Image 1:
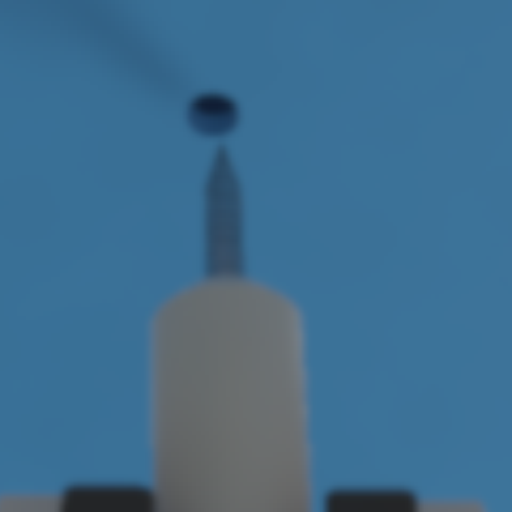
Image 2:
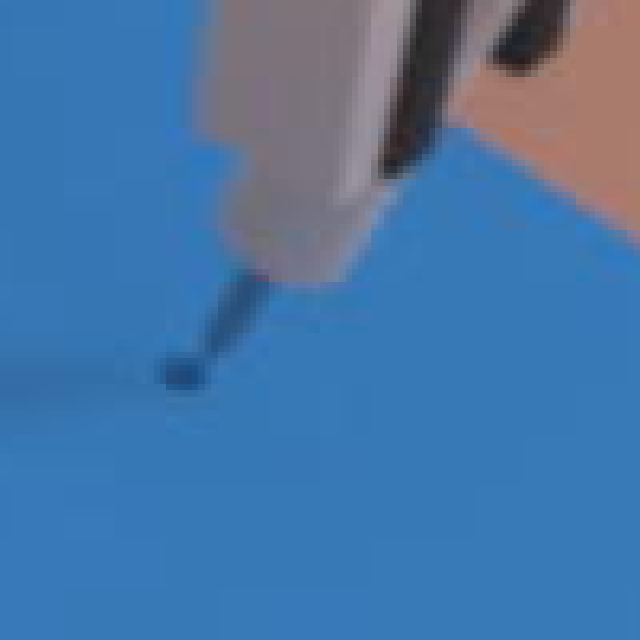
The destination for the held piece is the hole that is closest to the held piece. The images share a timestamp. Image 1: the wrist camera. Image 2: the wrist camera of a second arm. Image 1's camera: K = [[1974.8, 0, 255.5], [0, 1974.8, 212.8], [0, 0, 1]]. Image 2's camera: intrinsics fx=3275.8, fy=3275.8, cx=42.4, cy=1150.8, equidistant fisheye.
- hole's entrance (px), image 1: [213, 115]
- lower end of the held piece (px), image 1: [221, 145]
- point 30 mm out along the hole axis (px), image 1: [203, 373]
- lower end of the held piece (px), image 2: [205, 361]
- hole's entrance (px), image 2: [181, 373]
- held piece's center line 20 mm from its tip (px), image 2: [304, 199]
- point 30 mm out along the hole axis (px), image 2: [221, 65]
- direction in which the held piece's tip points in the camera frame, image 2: [-0.32, 0.41, 0.85]
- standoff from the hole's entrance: 2 mm
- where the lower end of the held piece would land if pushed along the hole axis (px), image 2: [203, 378]
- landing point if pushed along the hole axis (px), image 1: [221, 132]
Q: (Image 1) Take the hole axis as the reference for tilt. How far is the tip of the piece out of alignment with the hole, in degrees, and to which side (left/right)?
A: 3 degrees, left
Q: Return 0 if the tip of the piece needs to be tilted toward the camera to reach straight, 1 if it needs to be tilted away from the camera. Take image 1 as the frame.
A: 1
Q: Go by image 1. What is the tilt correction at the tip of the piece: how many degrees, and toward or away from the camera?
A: 17° away from the camera
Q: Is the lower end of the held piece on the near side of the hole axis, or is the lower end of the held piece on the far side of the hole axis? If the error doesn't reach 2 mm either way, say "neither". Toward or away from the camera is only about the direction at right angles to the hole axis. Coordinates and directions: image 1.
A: neither
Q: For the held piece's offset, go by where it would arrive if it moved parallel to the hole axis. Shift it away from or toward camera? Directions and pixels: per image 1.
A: Toward
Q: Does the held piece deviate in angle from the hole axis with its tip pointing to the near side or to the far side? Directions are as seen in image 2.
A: far side
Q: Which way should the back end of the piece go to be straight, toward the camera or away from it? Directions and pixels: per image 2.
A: Away from the camera, by 7°.
